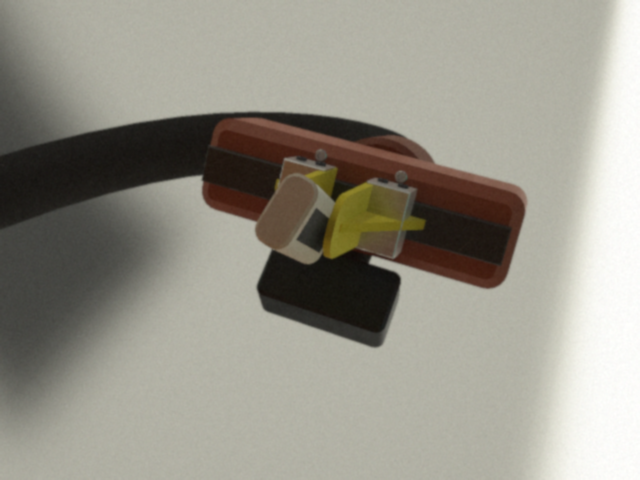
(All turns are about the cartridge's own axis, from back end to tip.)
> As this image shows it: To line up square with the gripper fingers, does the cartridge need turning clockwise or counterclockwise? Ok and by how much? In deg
Counterclockwise, 15 degrees

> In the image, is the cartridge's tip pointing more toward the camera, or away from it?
Toward

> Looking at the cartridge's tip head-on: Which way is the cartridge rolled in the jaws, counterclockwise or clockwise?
Clockwise

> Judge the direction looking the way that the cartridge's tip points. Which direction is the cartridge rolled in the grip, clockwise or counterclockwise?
Counterclockwise
